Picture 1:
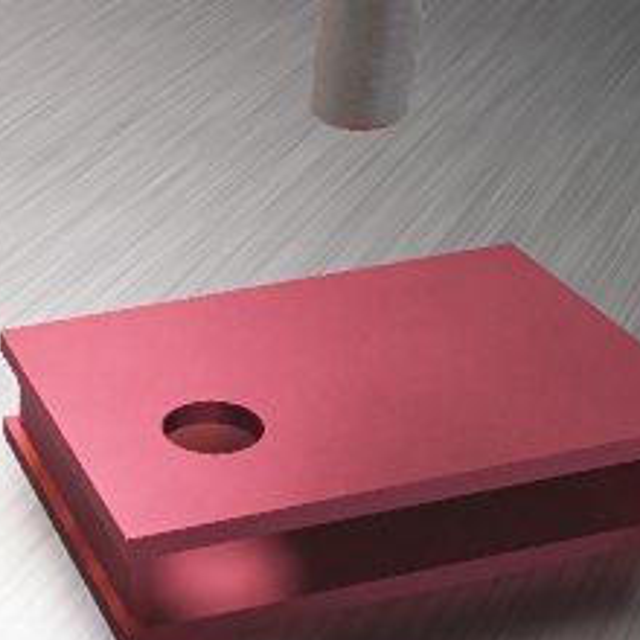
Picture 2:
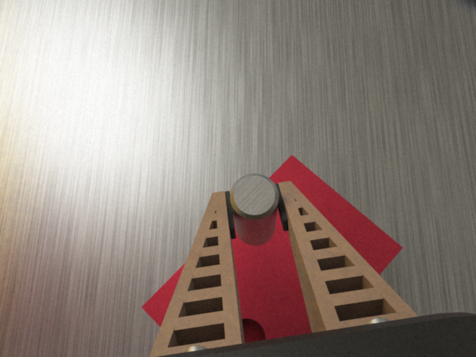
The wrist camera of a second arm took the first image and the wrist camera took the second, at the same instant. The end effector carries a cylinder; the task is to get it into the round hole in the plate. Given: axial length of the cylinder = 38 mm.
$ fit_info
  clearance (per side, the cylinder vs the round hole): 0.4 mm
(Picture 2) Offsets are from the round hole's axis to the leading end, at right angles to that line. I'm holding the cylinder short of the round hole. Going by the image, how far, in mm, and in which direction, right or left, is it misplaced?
4.3 mm, right
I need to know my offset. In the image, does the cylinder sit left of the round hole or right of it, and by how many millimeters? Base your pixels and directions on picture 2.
Right of it, 4.3 mm
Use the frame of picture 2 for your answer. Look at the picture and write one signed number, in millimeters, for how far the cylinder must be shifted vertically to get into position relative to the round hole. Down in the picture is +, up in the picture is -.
+38.0 mm
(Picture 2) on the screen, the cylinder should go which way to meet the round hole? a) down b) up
a
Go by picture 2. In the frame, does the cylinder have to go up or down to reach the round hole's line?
It has to go down in the frame.
